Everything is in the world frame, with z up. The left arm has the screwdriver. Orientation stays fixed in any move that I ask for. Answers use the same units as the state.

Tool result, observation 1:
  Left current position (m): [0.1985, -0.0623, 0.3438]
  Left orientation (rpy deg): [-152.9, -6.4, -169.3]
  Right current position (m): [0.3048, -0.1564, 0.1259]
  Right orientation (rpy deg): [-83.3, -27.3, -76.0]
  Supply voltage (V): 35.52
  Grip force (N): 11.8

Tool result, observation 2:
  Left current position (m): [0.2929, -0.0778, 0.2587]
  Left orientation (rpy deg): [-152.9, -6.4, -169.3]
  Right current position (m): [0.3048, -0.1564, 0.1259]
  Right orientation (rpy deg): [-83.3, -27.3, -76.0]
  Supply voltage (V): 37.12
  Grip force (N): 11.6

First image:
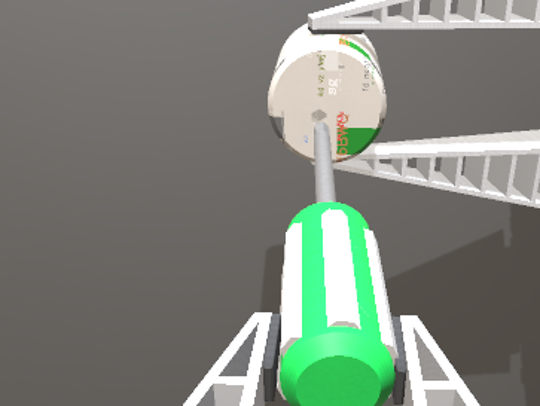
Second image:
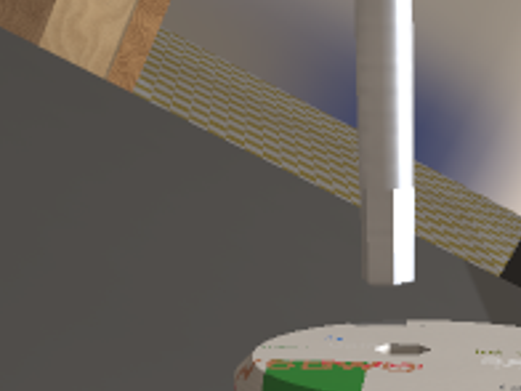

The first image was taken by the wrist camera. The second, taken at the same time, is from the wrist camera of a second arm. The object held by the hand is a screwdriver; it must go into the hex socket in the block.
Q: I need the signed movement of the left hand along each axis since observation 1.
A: [0.0944, -0.0155, -0.0851]
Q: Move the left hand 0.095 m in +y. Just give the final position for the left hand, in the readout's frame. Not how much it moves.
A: [0.2929, 0.0172, 0.2587]
